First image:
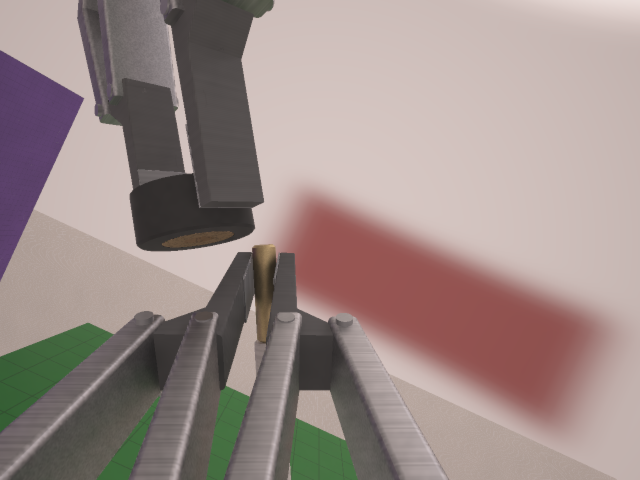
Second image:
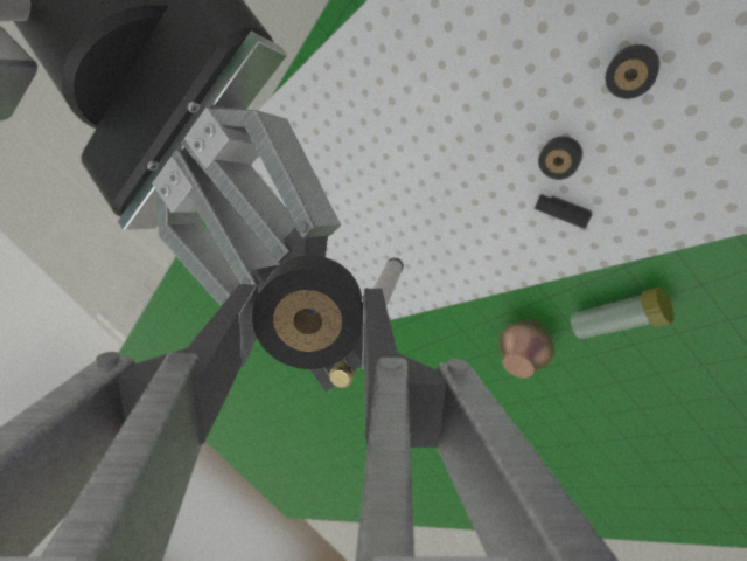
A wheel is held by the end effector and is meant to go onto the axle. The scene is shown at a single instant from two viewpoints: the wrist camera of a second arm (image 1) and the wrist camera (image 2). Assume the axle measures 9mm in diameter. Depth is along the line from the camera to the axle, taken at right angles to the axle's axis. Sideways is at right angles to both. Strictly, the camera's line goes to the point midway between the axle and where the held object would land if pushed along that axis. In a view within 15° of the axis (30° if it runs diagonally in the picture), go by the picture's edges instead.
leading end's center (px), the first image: (199, 239)
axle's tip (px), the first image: (263, 244)
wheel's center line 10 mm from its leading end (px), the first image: (193, 208)
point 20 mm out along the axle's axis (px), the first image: (260, 192)
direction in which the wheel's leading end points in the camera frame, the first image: [0.20, 0.97, -0.12]
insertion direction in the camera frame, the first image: [0.05, 1.00, 0.04]
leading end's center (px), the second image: (312, 302)
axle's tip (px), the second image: (339, 378)
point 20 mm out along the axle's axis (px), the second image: (324, 410)
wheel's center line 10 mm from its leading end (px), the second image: (309, 314)
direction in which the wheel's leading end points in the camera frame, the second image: [-0.03, -0.35, 0.94]
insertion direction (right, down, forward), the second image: [0.18, -0.33, 0.93]
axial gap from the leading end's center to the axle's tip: 3.8 mm
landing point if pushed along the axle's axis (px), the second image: (315, 298)
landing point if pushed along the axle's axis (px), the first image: (199, 252)
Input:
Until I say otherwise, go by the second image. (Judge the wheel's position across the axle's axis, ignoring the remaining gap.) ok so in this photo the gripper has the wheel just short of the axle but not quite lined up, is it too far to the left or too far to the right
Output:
too far to the left
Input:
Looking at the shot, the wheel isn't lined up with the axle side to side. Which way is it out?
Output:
Left
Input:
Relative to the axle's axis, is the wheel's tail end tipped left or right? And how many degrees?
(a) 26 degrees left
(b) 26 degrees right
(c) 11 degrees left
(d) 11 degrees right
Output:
d
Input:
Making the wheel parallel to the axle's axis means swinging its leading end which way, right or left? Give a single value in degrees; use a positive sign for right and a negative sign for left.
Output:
+11
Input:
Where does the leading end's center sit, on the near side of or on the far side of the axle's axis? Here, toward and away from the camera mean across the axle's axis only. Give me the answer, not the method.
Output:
near side
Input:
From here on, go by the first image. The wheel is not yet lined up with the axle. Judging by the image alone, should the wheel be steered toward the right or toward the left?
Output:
Toward the right
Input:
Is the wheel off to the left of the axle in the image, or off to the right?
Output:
It's off to the left.
